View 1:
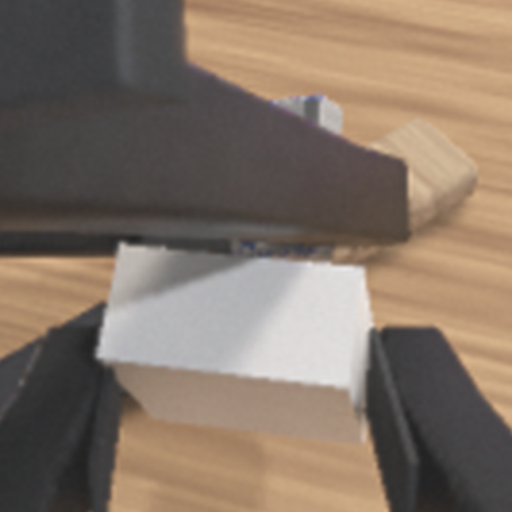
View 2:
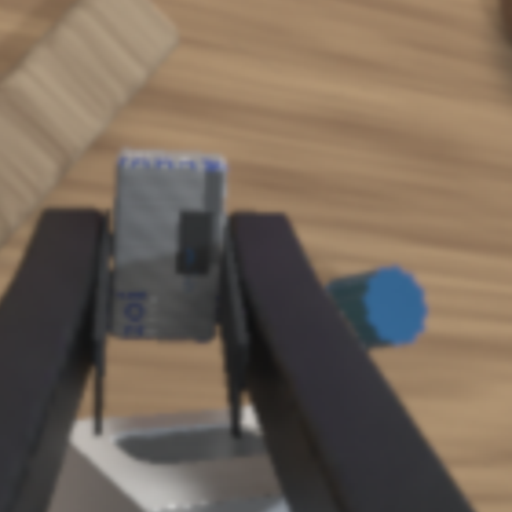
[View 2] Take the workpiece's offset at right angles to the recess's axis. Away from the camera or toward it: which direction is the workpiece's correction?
Toward the camera.
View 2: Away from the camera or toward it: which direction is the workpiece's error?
Away from the camera.
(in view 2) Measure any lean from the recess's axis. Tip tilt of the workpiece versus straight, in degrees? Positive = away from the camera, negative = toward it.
+9°
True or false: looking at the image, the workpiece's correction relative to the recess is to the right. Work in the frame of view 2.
True
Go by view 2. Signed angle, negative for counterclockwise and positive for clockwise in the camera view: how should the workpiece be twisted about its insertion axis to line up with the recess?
-22°
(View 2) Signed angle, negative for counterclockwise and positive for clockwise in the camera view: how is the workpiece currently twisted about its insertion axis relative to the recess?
22°
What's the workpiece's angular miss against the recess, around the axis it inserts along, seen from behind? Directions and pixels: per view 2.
22 degrees clockwise
